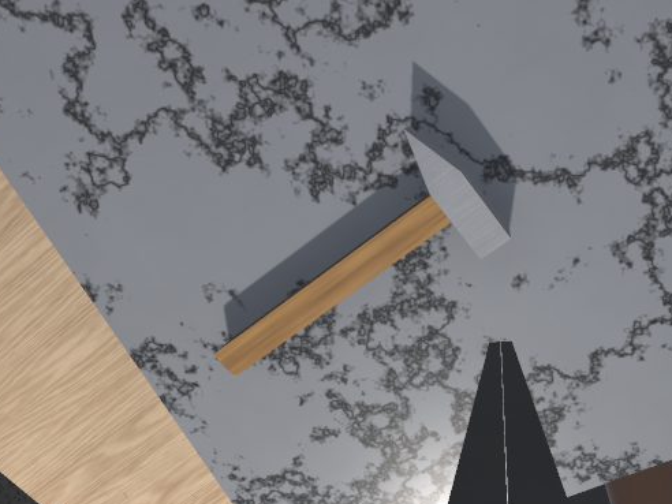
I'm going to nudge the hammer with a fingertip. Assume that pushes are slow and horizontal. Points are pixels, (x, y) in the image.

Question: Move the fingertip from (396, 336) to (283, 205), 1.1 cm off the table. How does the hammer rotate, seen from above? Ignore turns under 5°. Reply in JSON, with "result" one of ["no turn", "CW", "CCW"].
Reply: {"result": "CW"}
